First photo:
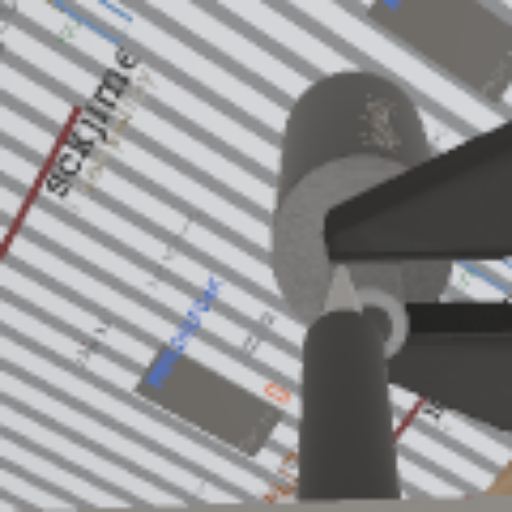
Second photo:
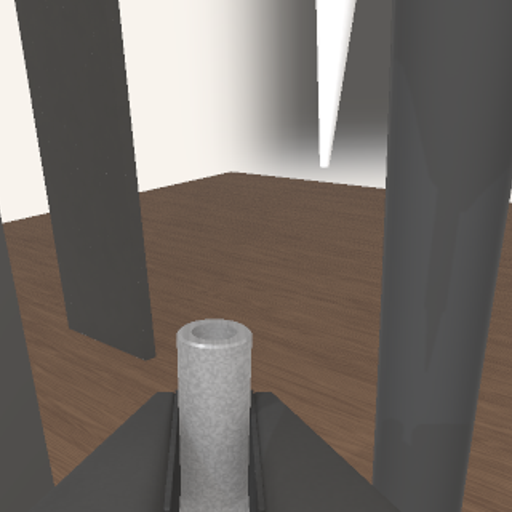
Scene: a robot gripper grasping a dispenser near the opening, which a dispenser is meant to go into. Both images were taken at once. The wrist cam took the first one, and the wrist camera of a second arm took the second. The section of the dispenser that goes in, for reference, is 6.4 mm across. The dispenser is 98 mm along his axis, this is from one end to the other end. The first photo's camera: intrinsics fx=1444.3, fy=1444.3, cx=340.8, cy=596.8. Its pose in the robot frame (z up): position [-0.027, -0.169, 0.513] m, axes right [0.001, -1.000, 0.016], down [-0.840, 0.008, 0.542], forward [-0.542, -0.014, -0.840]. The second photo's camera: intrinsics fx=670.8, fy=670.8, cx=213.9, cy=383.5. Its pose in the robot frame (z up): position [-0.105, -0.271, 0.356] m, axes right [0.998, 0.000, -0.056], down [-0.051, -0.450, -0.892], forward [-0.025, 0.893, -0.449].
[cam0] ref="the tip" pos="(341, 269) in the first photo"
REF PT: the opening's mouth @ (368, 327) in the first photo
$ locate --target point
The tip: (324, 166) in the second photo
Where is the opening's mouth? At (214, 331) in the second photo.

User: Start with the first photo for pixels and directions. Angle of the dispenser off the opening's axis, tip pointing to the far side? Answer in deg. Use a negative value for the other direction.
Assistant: 0
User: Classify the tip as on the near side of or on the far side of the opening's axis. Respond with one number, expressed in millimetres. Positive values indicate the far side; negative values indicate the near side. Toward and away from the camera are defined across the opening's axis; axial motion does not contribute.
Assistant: -15.9
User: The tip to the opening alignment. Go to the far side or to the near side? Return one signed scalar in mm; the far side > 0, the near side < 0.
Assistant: +15.9
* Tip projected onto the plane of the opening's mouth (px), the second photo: (313, 321)
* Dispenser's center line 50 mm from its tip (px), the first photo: (346, 426)
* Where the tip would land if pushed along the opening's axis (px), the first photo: (339, 219)
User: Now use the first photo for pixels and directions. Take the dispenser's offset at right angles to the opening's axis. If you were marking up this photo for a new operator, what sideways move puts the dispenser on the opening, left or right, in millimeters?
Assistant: Right, 3.2 mm
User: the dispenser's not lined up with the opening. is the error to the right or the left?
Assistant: to the left
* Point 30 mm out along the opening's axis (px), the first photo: (374, 406)
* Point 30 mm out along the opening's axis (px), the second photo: (214, 120)
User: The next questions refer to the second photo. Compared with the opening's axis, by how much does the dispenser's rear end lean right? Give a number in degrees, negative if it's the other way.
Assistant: 0
